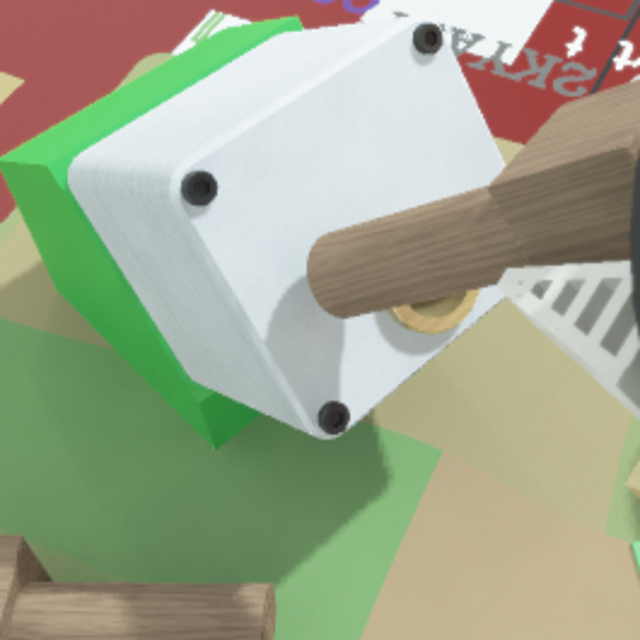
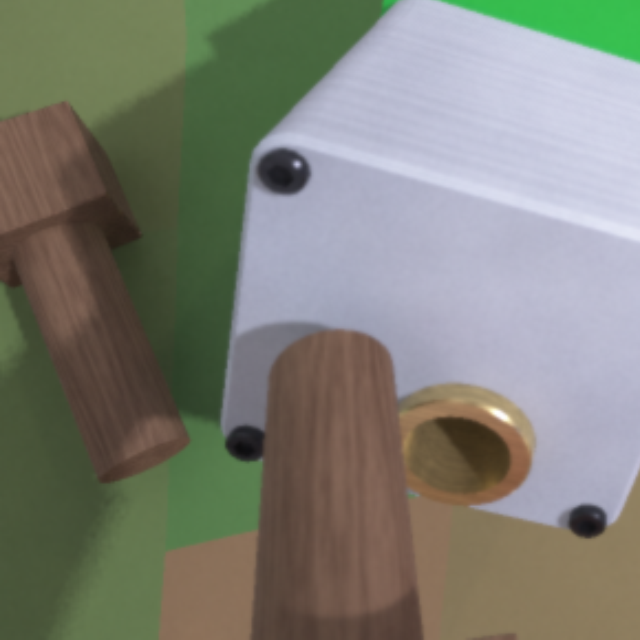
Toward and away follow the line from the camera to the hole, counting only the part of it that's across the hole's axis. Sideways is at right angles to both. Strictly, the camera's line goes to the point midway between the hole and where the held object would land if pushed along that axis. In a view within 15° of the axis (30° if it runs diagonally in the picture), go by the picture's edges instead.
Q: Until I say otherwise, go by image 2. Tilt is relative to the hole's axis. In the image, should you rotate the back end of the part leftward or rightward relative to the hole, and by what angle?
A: Leftward, 19.5°

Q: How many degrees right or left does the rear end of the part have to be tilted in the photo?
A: 19.5° left.

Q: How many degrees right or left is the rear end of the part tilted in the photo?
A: 19.5° right.

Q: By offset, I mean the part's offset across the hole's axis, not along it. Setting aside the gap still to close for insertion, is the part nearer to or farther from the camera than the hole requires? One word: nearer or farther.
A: nearer

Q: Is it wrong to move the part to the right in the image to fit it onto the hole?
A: No
